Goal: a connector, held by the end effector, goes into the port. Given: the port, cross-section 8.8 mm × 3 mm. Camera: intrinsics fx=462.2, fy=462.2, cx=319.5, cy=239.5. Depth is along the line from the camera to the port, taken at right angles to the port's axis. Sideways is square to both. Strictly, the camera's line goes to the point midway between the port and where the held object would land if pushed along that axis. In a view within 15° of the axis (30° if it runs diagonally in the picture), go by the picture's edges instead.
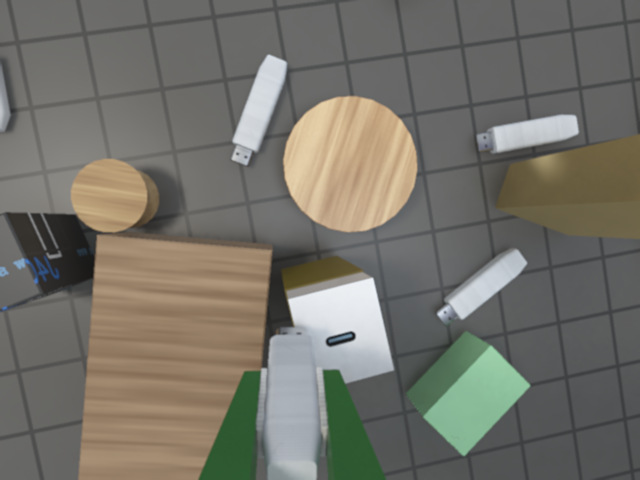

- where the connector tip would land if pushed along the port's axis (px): (291, 328)
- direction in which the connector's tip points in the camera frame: [-0.06, -0.38, 0.92]
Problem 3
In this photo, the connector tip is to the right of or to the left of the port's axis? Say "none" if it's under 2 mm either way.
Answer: left
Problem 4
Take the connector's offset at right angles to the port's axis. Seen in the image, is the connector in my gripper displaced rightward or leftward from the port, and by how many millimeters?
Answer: Leftward, 11.6 mm
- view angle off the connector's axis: 33 degrees
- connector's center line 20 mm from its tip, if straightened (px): (295, 351)
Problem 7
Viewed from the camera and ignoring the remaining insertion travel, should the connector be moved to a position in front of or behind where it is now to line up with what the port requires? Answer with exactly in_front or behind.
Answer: behind
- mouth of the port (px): (340, 338)
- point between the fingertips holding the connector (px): (292, 380)
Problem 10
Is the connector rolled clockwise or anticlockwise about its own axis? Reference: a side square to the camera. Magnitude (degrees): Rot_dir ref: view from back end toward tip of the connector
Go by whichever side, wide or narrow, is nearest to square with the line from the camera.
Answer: 0 degrees
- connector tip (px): (292, 330)
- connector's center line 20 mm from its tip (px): (292, 379)
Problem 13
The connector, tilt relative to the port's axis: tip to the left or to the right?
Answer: right
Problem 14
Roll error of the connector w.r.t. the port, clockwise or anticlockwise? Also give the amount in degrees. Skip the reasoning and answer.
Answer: 13 degrees clockwise
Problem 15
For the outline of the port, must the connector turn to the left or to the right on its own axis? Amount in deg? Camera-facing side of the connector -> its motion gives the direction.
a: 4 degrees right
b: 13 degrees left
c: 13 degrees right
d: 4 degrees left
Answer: b
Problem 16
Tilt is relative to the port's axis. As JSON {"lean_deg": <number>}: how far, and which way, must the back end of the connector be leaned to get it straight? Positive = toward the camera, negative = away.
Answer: {"lean_deg": 18}
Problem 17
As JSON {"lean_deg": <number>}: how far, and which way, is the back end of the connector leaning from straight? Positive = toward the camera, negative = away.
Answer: {"lean_deg": -18}
